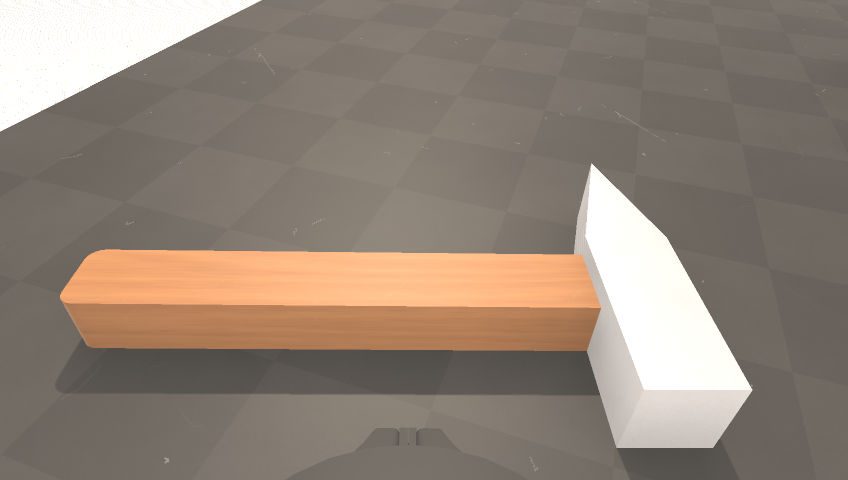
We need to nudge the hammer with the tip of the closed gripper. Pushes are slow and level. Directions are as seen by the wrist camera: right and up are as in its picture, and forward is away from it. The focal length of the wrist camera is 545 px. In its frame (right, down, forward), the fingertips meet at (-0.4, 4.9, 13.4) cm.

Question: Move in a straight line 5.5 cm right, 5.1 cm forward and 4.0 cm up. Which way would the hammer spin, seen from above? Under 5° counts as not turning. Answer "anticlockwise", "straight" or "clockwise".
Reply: clockwise

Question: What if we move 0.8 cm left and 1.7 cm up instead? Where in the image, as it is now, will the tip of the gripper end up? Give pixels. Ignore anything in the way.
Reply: (376, 368)

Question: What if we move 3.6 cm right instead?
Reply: (554, 437)

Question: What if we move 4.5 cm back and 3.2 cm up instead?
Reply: (399, 343)

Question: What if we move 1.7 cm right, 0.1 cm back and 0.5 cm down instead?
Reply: (475, 461)
